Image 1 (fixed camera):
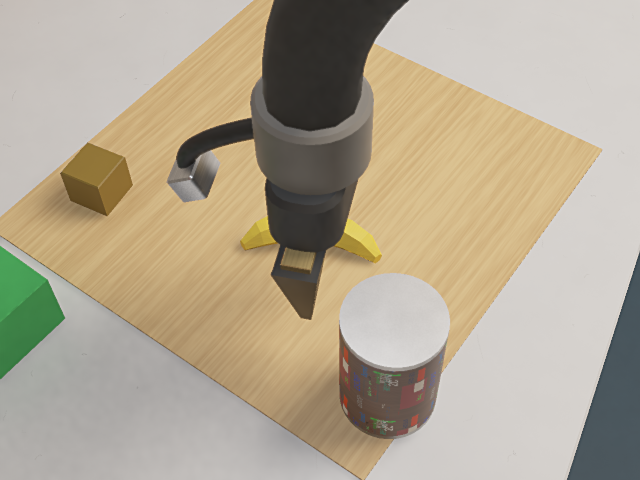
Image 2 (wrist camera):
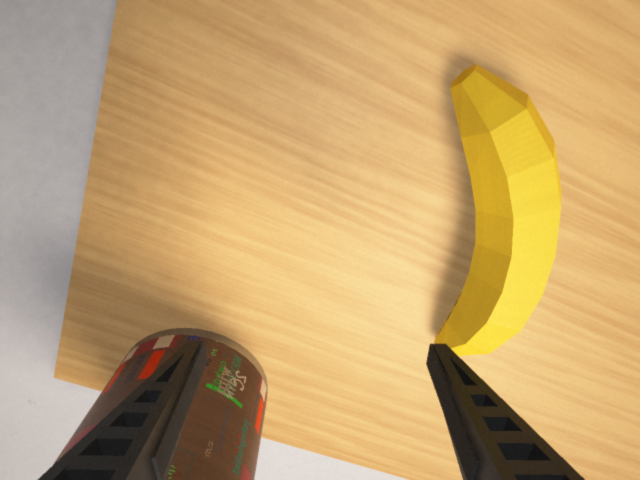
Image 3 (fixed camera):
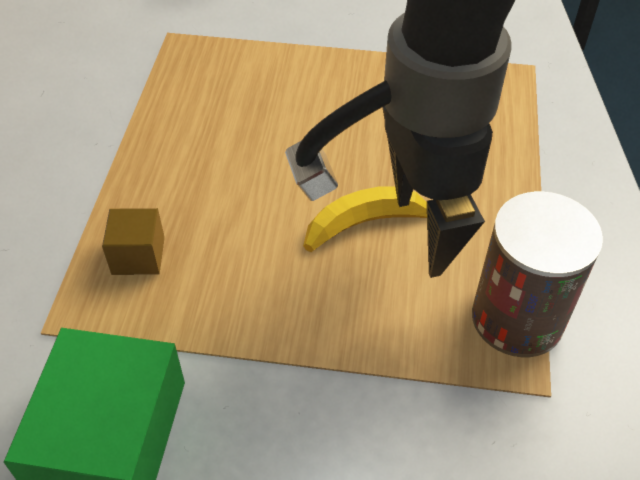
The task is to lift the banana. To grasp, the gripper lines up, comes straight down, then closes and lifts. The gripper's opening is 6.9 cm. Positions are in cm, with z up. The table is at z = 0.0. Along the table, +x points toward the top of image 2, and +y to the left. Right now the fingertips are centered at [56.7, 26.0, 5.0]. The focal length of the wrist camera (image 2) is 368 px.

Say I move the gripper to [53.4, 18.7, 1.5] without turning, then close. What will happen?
It slips out as the fingers close.

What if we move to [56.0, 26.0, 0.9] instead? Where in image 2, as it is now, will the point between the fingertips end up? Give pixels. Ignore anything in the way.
[317, 296]

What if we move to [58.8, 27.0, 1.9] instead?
[290, 248]

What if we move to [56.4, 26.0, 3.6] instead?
[317, 332]

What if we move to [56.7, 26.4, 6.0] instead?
[300, 378]

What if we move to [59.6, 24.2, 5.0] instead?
[381, 270]
